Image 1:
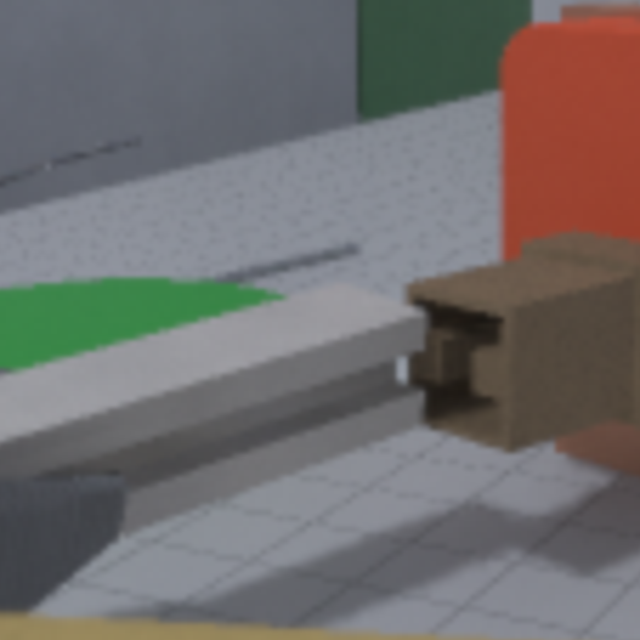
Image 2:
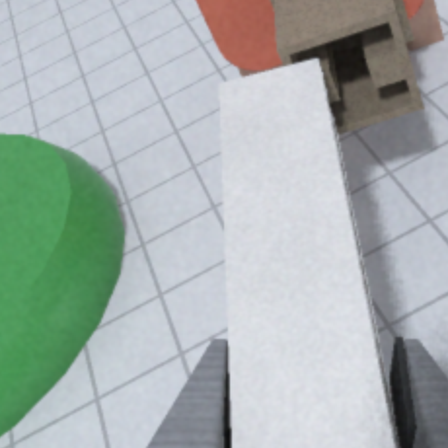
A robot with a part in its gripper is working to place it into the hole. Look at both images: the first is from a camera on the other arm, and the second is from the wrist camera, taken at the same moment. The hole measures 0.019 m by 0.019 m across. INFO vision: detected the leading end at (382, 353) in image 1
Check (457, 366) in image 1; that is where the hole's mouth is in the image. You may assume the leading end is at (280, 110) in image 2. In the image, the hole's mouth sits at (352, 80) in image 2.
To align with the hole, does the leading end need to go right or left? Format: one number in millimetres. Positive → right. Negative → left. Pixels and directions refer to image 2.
14.3
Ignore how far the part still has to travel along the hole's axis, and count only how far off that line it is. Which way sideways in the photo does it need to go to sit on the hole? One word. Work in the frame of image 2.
right
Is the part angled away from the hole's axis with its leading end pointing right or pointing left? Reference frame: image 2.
left
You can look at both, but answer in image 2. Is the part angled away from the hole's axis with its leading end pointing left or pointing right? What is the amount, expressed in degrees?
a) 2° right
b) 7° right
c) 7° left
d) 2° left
d
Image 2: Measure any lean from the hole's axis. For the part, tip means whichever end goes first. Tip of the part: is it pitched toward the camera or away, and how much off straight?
Toward, 2°
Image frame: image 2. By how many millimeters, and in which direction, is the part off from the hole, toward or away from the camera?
3.3 mm away from the camera
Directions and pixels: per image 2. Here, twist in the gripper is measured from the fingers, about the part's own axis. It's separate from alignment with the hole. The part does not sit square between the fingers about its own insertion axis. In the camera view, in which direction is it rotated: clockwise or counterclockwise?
Counterclockwise
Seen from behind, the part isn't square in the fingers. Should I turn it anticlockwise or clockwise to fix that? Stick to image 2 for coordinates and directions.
clockwise
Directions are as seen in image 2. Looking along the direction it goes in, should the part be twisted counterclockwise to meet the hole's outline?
Yes.
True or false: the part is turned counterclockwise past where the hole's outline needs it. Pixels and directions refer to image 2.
False
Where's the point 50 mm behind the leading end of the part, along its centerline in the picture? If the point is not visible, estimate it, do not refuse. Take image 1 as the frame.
(122, 436)
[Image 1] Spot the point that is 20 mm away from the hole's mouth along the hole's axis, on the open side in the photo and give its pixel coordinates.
(358, 394)
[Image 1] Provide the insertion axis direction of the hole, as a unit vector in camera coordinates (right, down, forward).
[0.75, -0.19, 0.64]
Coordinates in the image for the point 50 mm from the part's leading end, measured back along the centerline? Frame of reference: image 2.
(305, 311)
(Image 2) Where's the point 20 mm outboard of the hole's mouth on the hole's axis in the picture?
(364, 144)
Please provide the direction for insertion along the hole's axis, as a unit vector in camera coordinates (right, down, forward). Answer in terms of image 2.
[-0.03, -0.67, 0.74]
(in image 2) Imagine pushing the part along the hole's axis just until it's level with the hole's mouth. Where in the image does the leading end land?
(280, 104)
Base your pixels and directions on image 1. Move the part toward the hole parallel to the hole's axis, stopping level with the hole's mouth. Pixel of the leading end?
(391, 350)
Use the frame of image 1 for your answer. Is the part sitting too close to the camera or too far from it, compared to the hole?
Too far
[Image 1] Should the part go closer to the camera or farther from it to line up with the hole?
Closer
